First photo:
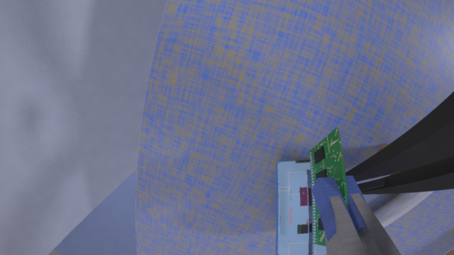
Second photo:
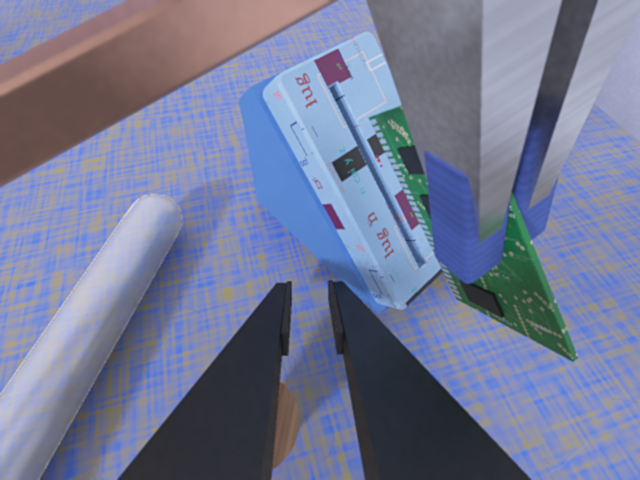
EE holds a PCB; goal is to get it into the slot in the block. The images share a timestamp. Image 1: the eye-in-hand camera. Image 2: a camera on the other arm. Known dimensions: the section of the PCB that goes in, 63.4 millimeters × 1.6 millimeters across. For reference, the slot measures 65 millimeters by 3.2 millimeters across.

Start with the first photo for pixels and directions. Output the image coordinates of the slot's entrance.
(311, 214)
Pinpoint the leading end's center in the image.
(313, 196)
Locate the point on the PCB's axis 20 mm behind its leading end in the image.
(327, 192)
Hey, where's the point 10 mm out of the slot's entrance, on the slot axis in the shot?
(312, 213)
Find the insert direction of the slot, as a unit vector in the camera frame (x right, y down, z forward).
[0.25, 0.42, 0.87]
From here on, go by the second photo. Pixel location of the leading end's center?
(417, 213)
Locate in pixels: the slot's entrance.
(381, 181)
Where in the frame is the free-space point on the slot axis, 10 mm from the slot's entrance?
(403, 178)
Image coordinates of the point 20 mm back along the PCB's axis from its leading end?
(459, 222)
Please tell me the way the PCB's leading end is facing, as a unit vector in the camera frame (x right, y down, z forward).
[-0.25, -0.15, 0.96]
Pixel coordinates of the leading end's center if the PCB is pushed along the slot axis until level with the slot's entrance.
(395, 214)
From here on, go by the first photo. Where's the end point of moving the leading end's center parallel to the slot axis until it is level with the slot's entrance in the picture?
(311, 197)
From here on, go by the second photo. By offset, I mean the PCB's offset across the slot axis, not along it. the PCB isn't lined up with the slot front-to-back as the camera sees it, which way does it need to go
forward, toward the camera
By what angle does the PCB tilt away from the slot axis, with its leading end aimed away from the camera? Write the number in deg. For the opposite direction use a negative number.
14
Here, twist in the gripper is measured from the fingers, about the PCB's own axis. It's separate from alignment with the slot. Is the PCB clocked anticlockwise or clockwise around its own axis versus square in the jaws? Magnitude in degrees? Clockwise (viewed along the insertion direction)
1° clockwise
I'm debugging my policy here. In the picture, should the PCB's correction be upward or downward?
Upward
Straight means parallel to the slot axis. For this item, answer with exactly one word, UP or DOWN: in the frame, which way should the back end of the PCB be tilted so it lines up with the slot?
UP
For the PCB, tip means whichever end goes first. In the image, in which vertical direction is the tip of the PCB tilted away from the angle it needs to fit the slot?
Up
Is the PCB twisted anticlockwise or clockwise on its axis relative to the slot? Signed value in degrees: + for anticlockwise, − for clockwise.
0
